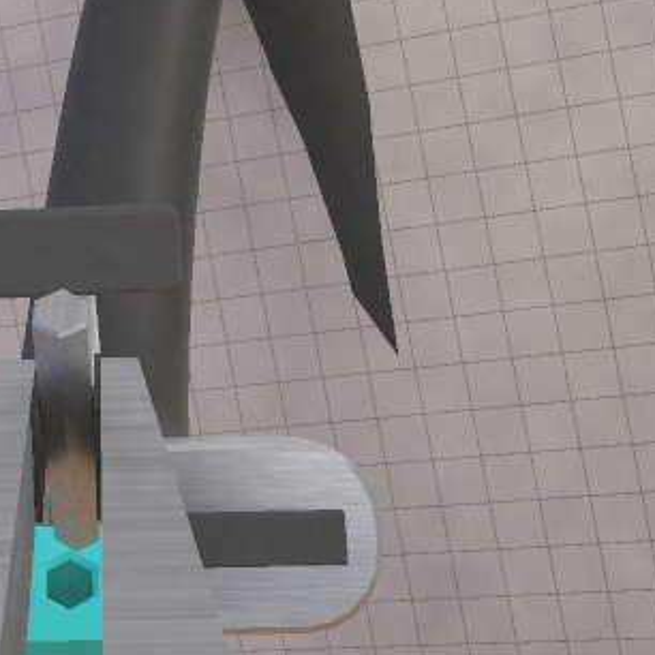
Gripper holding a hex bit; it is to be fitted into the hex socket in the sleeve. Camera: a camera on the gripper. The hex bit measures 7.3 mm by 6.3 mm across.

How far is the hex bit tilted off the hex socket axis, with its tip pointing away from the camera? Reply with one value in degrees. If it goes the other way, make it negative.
1
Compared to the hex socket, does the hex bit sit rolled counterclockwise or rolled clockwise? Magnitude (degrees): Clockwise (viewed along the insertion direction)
3° clockwise
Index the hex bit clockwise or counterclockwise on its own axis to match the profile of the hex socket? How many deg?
3° counterclockwise
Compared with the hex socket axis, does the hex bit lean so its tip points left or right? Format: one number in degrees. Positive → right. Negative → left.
1
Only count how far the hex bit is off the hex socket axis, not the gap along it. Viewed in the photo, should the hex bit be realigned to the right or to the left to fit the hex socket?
Left
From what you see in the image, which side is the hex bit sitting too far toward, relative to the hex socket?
The right
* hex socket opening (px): (69, 580)
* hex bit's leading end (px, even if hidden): (77, 529)
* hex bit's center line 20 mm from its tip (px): (71, 447)
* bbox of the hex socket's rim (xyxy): [45, 557, 92, 605]
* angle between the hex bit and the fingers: 61°
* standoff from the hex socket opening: 13 mm
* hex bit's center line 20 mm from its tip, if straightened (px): (72, 445)
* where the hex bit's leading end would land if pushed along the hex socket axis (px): (80, 576)
